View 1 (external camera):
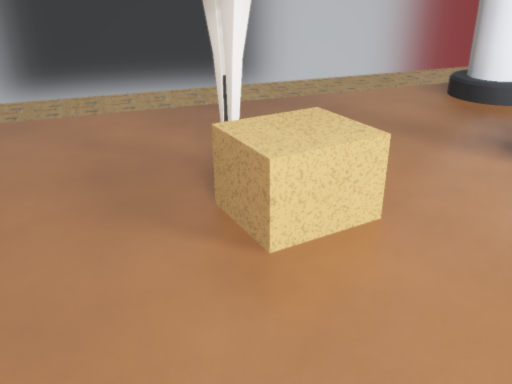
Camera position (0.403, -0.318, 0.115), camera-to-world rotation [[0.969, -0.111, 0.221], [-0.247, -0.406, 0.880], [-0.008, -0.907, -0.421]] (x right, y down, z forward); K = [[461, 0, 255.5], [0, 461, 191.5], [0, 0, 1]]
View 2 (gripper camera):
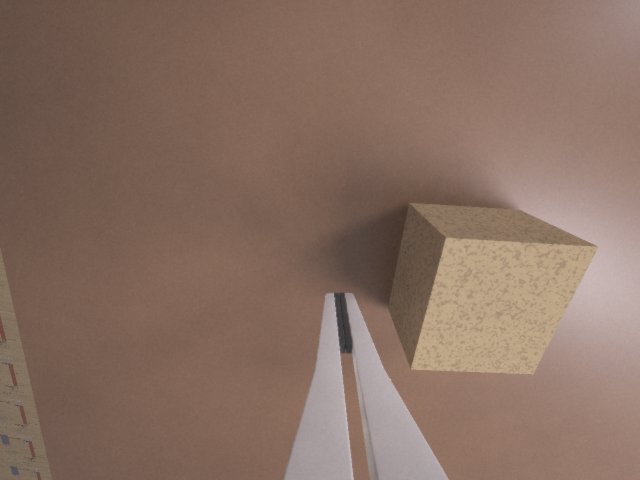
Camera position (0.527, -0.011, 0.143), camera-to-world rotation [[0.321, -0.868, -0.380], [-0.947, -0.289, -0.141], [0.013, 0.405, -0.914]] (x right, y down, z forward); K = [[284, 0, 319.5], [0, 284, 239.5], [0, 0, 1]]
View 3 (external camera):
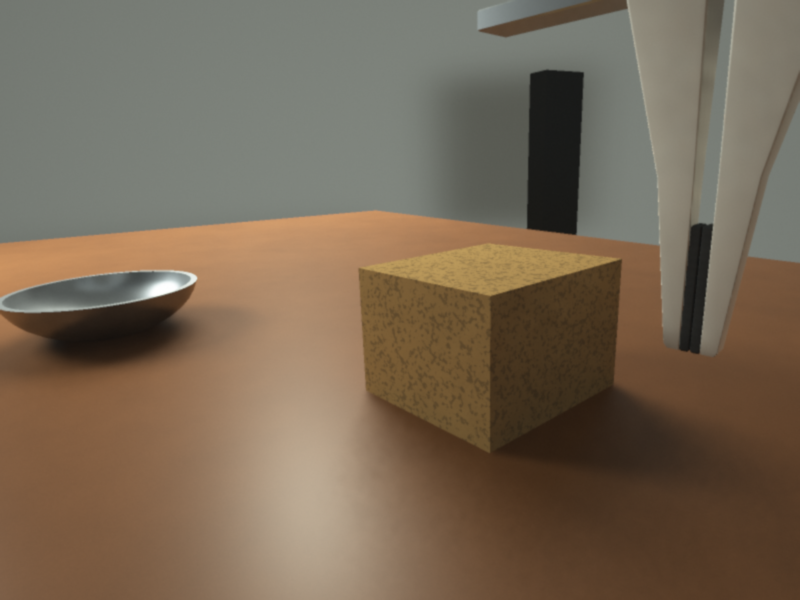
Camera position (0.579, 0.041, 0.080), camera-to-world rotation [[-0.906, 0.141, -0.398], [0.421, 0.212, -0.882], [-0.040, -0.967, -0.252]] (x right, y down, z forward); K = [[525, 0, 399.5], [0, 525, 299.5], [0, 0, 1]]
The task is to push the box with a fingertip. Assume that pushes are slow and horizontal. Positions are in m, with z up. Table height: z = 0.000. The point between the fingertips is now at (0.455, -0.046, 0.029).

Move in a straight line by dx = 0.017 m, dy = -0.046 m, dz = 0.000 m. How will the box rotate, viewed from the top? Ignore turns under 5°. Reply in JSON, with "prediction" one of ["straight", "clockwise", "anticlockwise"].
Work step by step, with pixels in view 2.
The push goes from (339, 296) to (440, 292).
In view 2, it goes mostly right.
The center of mass is at (468, 284). Projected to the push's height, it's at (474, 292).
The push's line passes through the center of mass.
Pushing right, through the center of mass, slides it with almost no turn.
Answer: {"prediction": "straight"}

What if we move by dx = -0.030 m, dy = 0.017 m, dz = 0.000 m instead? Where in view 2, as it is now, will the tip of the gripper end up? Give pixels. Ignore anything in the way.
(287, 334)

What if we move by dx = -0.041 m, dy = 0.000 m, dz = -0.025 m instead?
(312, 325)

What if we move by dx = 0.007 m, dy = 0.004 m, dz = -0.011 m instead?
(335, 271)

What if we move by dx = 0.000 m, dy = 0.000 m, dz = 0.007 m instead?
(340, 305)
